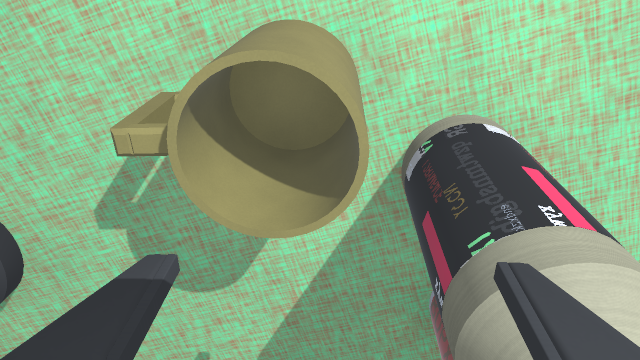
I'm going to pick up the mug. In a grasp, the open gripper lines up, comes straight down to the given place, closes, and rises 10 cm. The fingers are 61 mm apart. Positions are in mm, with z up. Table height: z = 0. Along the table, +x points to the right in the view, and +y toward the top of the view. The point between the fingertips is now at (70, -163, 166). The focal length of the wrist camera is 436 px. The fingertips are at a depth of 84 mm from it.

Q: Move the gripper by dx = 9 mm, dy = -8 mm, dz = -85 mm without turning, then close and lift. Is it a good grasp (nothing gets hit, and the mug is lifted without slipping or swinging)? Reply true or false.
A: true
